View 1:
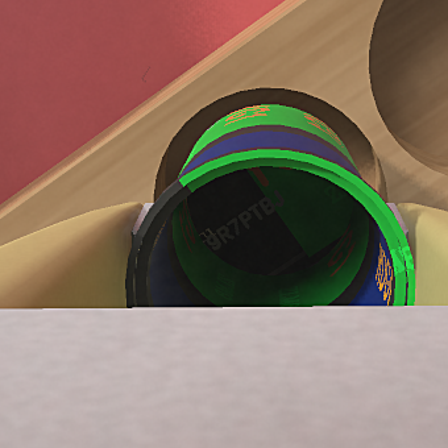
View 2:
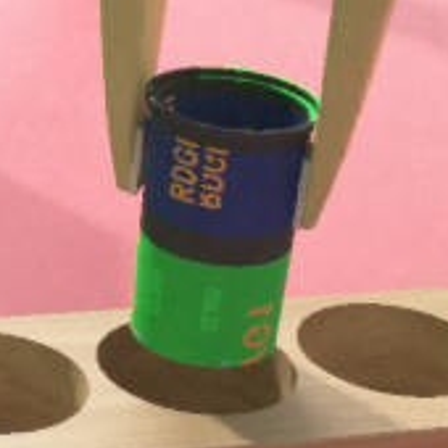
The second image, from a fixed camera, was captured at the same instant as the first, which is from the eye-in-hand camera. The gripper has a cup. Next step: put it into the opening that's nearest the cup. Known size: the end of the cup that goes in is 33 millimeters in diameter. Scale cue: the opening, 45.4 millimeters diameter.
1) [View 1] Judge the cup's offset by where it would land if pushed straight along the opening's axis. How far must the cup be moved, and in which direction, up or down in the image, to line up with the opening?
4.0 mm down
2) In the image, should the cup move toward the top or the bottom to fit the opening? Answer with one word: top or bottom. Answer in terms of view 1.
bottom
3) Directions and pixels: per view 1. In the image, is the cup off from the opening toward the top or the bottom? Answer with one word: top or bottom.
top
